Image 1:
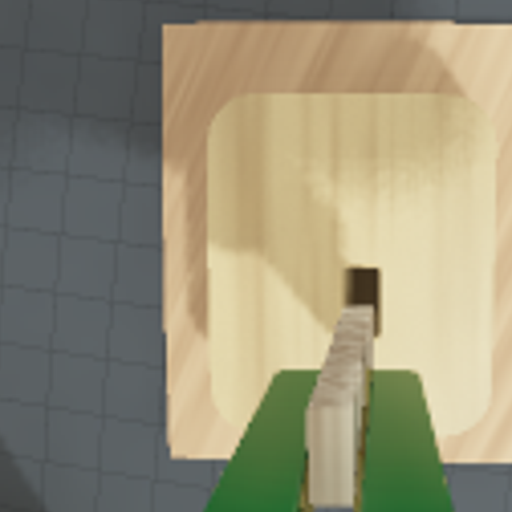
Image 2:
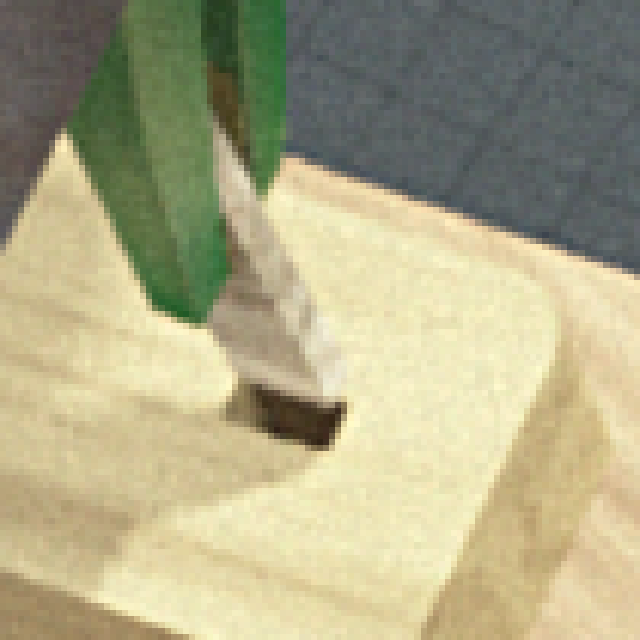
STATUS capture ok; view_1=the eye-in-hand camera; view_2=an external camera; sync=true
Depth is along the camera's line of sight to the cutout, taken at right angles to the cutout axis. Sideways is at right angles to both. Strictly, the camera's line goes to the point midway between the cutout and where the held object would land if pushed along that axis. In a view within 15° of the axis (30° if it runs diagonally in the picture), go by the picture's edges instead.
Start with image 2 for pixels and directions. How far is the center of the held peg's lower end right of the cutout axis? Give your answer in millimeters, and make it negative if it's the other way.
+2.6
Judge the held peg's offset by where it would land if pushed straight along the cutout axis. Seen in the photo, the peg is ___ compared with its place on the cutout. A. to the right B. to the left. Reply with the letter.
A
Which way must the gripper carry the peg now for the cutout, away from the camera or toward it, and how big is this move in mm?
Away from the camera, 3.1 mm.
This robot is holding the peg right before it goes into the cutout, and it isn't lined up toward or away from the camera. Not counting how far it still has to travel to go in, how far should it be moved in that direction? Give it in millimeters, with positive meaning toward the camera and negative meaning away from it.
-3.1 mm
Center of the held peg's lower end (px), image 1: (358, 339)
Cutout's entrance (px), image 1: (361, 303)
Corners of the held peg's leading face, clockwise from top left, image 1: (343, 306), (373, 306), (374, 373), (343, 372)
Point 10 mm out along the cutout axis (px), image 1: (358, 313)
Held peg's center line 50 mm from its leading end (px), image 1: (338, 426)
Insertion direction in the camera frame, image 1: [0.00, -0.14, 0.99]
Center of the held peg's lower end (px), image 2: (293, 371)
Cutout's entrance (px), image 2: (284, 407)
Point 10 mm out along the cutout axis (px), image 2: (259, 365)
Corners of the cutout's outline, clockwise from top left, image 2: (242, 363), (351, 401), (325, 452), (217, 414)
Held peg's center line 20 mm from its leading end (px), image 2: (243, 283)
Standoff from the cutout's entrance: 11.5 mm
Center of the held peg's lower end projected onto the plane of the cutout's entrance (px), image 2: (320, 419)
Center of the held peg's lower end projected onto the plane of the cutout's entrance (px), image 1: (362, 326)
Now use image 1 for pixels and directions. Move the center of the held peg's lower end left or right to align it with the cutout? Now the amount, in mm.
Left, 0.1 mm
